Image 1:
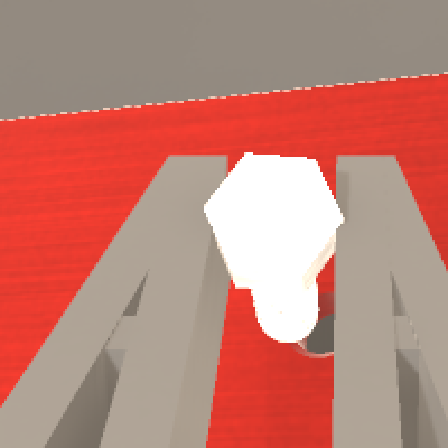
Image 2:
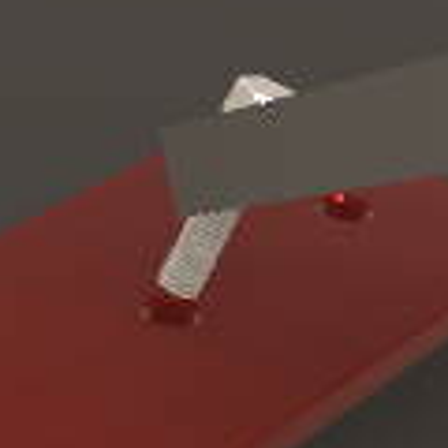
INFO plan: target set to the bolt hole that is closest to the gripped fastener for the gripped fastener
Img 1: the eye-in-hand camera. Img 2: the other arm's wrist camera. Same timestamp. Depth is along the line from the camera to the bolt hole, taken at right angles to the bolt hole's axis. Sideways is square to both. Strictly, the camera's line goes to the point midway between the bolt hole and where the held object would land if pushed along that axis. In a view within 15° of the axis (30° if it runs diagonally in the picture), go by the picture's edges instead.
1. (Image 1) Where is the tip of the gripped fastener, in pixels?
(288, 312)
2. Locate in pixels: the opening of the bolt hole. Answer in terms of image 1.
(322, 319)
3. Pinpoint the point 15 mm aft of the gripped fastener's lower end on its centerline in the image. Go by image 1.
(279, 256)
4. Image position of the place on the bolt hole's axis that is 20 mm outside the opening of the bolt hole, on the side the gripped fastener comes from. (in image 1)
(240, 188)
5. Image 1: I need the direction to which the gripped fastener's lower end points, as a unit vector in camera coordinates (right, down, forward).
[0.00, 0.46, 0.89]
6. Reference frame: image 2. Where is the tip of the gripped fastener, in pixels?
(177, 287)
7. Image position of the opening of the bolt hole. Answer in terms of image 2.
(171, 310)
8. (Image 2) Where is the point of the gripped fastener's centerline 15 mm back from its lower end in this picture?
(237, 170)
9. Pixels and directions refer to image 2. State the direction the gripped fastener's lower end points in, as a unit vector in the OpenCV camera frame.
[-0.43, 0.88, 0.19]
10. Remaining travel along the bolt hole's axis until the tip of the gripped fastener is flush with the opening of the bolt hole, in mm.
4 mm
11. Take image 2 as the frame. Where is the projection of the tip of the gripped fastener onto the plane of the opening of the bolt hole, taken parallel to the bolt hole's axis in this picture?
(173, 320)
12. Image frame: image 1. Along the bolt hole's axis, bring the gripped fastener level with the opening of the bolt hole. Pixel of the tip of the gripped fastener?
(303, 336)
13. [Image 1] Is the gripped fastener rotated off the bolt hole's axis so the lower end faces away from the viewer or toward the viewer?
Away
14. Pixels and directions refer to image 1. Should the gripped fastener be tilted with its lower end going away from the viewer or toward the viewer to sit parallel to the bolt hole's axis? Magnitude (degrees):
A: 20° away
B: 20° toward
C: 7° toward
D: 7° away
B
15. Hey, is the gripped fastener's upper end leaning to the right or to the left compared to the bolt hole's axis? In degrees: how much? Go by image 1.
7° right
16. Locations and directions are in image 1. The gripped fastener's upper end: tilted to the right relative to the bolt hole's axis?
Yes
